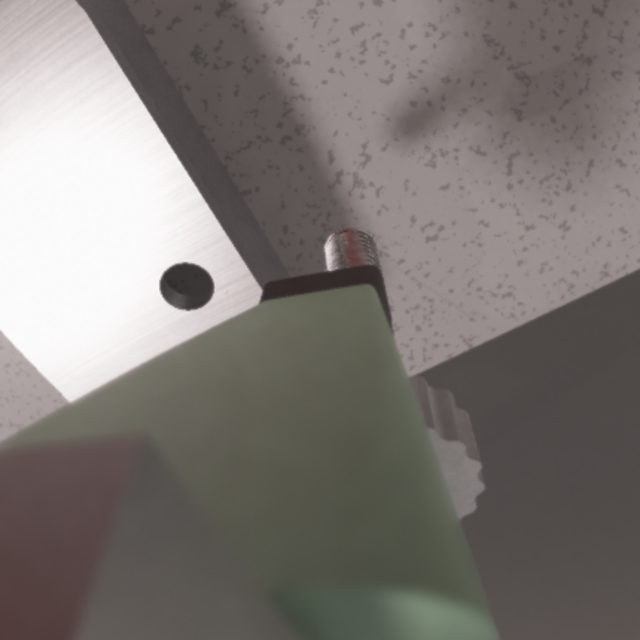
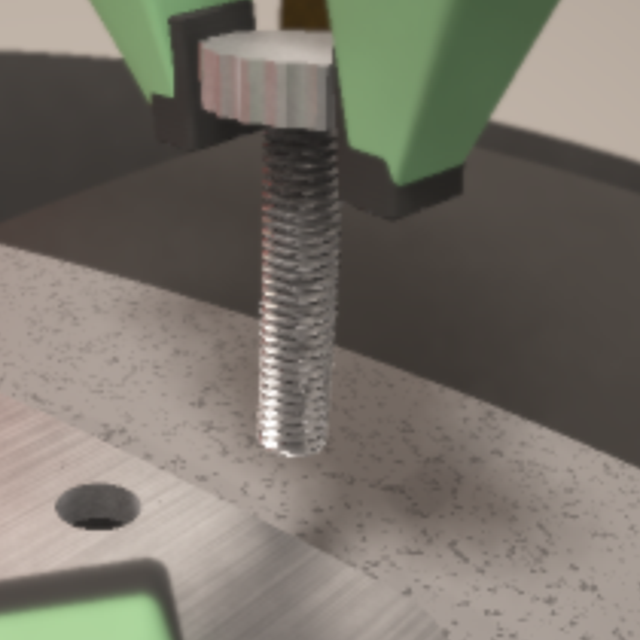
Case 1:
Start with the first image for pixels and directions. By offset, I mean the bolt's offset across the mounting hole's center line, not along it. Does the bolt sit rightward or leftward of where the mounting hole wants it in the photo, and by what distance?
Rightward, 36.8 mm

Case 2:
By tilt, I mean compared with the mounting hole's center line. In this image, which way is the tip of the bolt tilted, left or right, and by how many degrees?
Right, 4 degrees

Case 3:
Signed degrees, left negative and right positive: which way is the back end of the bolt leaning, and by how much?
-4°

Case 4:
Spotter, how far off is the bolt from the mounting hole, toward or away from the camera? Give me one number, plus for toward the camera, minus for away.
+9.8 mm
